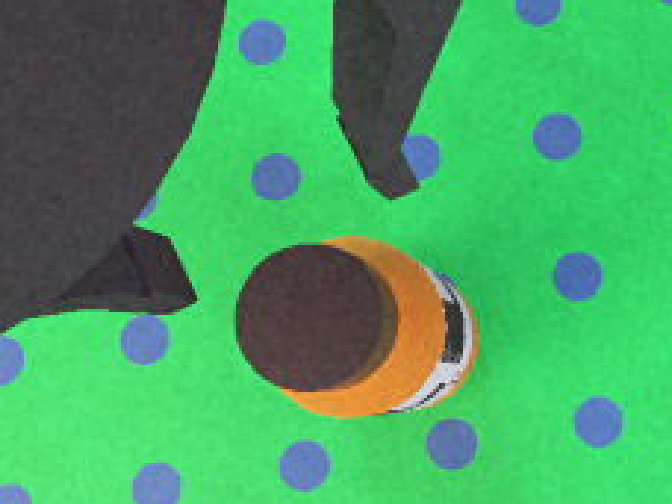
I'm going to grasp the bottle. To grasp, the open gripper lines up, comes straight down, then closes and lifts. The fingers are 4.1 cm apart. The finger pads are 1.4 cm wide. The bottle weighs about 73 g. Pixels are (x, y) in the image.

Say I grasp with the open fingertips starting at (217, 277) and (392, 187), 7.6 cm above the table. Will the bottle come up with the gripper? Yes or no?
No
